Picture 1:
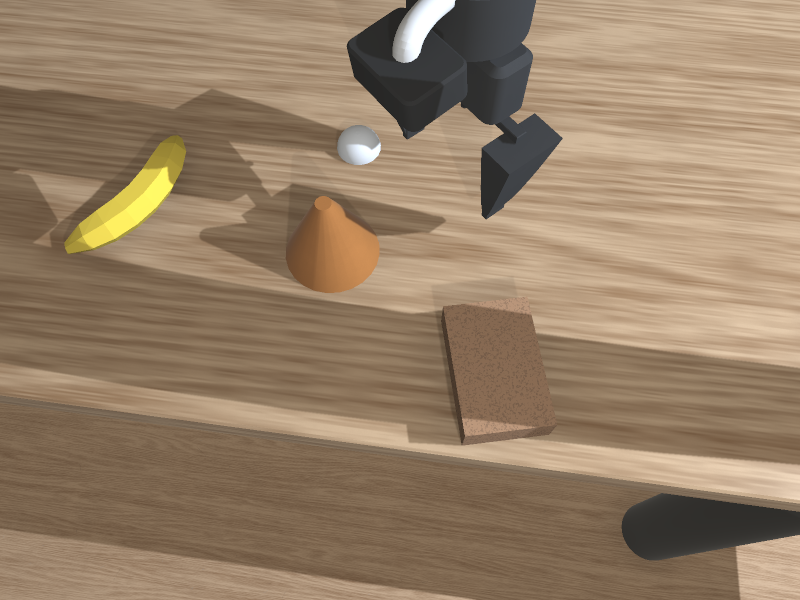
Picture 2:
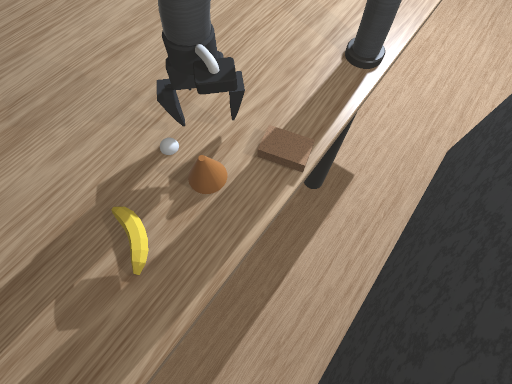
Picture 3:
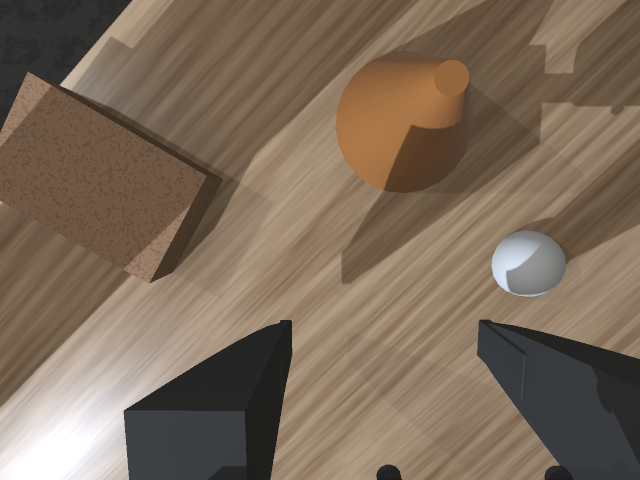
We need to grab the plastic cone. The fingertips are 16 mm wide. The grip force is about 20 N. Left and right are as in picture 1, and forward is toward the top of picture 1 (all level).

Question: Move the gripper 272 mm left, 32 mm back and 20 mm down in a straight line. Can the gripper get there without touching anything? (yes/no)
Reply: no
